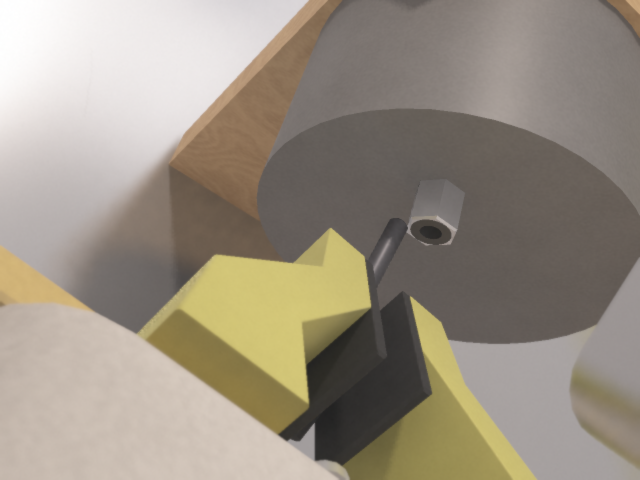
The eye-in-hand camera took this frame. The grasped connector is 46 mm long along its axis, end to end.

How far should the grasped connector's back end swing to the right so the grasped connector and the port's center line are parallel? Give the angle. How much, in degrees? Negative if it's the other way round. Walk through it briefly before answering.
Tip at (399,222)
10 mm back along its center line: (378,262)
If it were straight, that would be at (388,264)
The difference has a component of 10.4 px to the left
At about 5.35 px/mm, that's 10.4 / 5.35 = 1.9 mm
Its back end leans asin(1.9 / 10) = 11° that way, so its tip points to the right
Answer: 11
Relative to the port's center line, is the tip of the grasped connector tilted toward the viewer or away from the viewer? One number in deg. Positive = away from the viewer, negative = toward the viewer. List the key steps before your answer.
Tip at (399,222)
10 mm back along its center line: (378,262)
If it were straight, that would be at (388,264)
The difference has a component of 1.1 px away from the viewer
At about 2.81 px/mm, that's 1.1 / 2.81 = 0.4 mm
Its back end leans asin(0.4 / 10) = 2° that way, so its tip points toward the viewer
Answer: -2
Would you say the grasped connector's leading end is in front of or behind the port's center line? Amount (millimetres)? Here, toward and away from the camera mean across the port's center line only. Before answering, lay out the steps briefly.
Tip at (399,222), port at (430,232)
Gap along the axis ≈ 0.4 mm
Pushed straight in, it lands at (400,220)
Its miss has a component of 3.8 px toward the viewer
Scale that way ≈ 2.96 px/mm
Offset = 3.8 / 2.96 = 1.3 mm
Answer: in front, 1.3 mm
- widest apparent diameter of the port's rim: 23 px
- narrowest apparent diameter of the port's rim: 13 px
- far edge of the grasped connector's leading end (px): (398,226)
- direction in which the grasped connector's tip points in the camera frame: [0.45, -0.76, 0.46]
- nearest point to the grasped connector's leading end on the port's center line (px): (430,234)
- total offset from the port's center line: 6.4 mm
